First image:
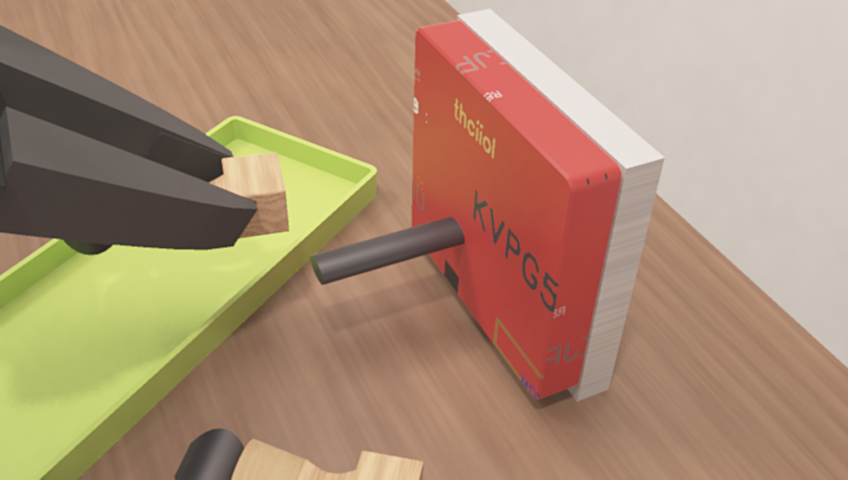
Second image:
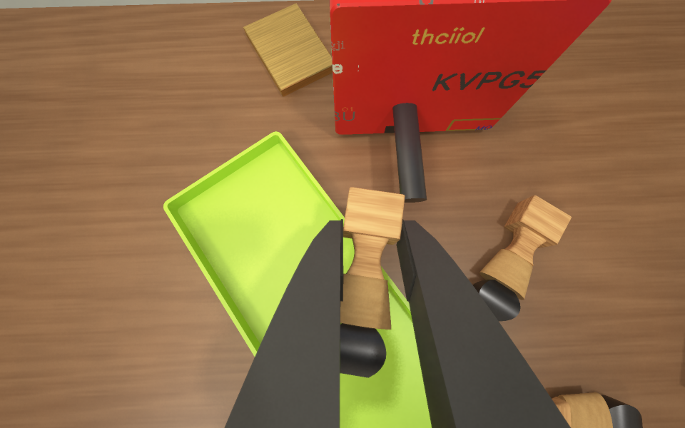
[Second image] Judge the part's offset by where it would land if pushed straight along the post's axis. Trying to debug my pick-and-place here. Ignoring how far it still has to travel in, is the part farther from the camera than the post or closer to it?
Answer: Closer
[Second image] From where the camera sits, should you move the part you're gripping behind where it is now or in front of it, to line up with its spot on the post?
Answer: Behind
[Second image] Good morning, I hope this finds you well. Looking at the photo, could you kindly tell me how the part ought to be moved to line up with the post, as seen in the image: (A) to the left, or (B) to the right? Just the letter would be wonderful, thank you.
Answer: B
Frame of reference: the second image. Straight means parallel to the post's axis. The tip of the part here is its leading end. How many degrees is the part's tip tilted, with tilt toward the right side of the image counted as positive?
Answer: 10.6°
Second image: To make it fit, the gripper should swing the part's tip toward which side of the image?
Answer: Left
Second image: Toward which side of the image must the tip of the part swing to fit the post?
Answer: Left
